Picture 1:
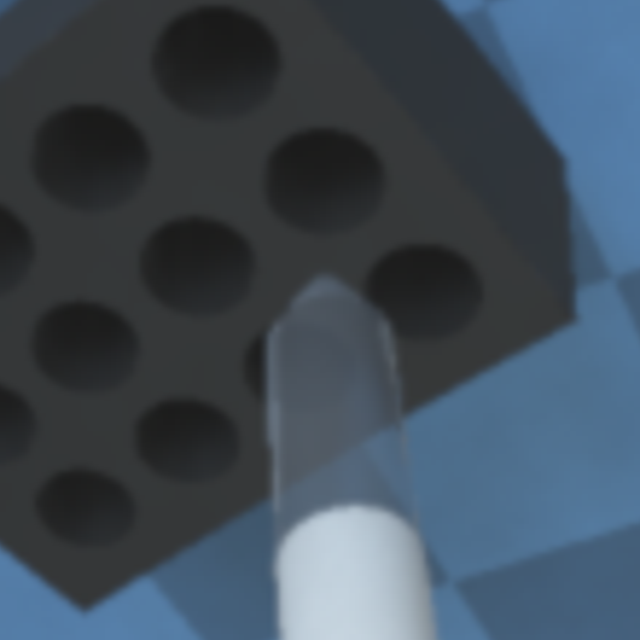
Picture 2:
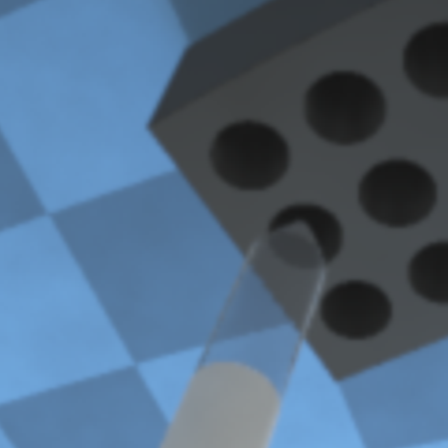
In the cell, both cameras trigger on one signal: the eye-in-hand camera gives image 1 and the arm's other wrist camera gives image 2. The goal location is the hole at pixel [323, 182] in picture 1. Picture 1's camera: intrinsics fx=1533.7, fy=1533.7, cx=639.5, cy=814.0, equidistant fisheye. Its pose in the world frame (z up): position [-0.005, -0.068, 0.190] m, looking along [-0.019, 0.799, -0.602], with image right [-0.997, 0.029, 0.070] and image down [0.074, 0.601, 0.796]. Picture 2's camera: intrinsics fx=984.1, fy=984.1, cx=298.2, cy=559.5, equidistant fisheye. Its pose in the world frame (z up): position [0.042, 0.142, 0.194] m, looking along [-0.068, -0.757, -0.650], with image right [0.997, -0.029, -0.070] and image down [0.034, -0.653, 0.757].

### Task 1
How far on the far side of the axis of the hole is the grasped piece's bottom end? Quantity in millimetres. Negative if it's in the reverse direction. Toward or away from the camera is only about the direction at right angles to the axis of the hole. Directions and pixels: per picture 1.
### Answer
8.6
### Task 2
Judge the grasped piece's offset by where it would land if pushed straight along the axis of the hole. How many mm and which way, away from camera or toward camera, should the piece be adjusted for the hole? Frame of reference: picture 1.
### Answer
8.6 mm toward the camera.
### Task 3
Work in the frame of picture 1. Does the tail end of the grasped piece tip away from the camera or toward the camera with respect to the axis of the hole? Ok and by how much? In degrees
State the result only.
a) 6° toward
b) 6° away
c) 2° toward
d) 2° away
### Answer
c
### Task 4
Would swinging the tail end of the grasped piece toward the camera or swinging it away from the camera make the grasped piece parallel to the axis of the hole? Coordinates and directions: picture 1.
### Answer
away
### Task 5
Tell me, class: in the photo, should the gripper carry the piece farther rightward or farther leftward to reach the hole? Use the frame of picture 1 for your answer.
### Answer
It should carry it farther leftward.
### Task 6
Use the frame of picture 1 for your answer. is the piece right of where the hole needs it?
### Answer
yes
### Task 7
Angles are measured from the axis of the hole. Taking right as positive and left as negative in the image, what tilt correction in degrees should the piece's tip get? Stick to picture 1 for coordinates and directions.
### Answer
7°
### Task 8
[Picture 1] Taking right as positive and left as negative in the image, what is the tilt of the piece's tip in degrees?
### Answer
-7°
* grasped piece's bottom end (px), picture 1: (325, 287)
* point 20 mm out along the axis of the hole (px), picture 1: (309, 259)
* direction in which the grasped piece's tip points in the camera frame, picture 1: [-0.20, -0.78, 0.60]
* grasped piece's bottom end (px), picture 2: (300, 230)
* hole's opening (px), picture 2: (305, 236)
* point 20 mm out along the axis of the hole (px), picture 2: (299, 285)
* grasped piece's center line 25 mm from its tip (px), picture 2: (273, 297)
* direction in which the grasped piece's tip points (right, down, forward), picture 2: [0.20, -0.75, 0.63]
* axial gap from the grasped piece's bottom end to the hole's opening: 12.9 mm
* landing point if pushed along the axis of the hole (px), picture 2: (304, 200)
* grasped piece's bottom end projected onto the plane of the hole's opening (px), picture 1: (333, 237)
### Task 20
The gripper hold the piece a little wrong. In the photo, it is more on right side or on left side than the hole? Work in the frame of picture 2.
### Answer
Left side
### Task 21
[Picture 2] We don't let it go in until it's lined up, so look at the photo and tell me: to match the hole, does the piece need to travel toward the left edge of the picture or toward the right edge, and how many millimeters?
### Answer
Toward the right edge, 1.2 mm
